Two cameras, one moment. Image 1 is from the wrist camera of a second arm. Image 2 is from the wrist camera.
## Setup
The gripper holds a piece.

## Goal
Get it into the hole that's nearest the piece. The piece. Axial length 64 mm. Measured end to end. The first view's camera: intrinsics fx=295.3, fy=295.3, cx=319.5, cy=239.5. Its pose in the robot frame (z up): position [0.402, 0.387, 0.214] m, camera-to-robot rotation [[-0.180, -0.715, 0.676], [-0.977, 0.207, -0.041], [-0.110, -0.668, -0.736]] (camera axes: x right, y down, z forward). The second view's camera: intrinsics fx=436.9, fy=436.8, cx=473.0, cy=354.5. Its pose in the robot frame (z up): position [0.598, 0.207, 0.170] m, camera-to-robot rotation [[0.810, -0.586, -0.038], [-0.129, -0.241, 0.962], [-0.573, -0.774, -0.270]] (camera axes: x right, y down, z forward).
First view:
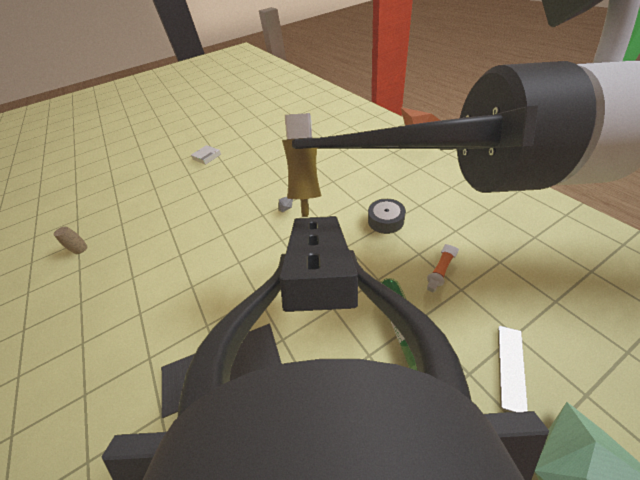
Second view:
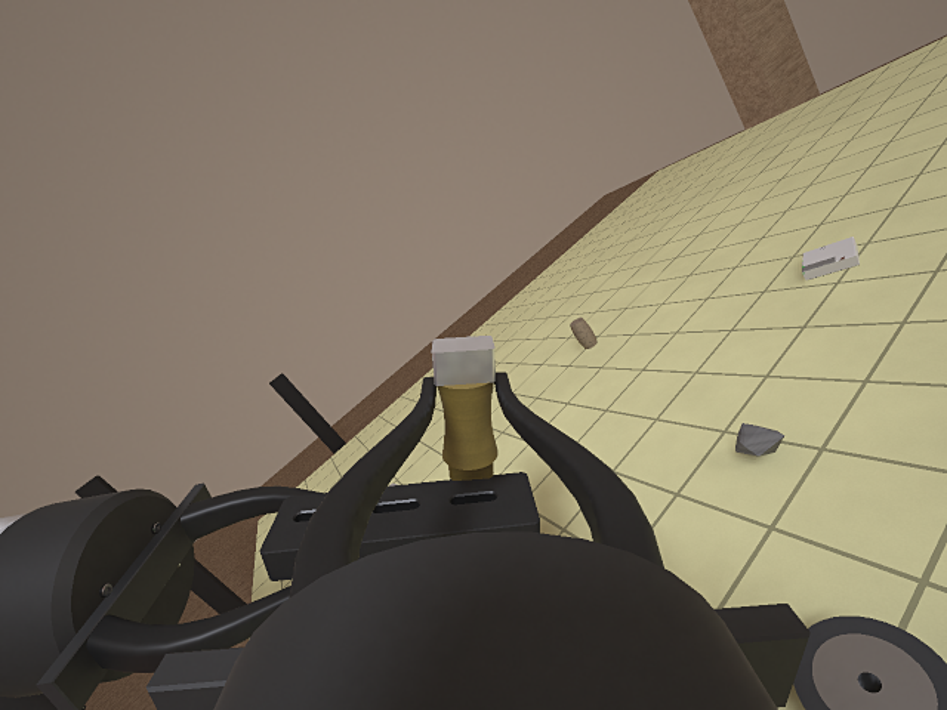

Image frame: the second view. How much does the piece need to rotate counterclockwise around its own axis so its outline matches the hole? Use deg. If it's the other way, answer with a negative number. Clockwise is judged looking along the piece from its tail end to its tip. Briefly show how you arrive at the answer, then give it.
Across its tip, its midline runs from (450, 477) to (492, 474)
Matched to the hole, that would run from (450, 478) to (492, 474)
So it's rolled about 1° clockwise
Final answer: 1
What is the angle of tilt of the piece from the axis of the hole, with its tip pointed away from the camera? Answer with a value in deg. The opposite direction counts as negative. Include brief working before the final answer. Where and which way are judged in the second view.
Tip at (471, 476)
50 mm back along its center line: (465, 376)
If it were straight, that would be at (462, 377)
The difference has a component of 0.7 px away from the camera
At about 1.05 px/mm, that's 0.7 / 1.05 = 0.7 mm
Its tail end leans asin(0.7 / 50) = 1° that way, so its tip points toward the camera
Final answer: -1
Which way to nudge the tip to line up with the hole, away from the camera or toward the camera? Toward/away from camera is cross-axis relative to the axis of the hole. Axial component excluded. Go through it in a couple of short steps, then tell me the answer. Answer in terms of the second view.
The second view: tip at (471, 476), hole at (473, 497)
The first view: tip at (305, 214), hole at (313, 225)
Let g be the gap along the axis, d the offset away from the second view's camera, and s the offset to the right in the second view
s ≈ 0.2 mm
In the second view it looks 9.3 mm out along the axis: 0.76 g + 0.65 d = 9.3
In the first view it looks -4.9 mm across the axis (right is positive): -1.0 d + 0.01 s = -4.9
Solving: g = 8.0 mm, d = 4.9 mm
Final answer: toward
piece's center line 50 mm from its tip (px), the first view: (300, 139)
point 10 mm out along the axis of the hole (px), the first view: (312, 211)
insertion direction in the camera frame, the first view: [0.05, 0.95, 0.30]
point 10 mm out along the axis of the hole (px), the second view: (471, 479)
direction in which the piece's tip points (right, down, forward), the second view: [0.05, 0.93, 0.37]
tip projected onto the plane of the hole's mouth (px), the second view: (473, 490)
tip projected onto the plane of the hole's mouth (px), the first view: (306, 225)
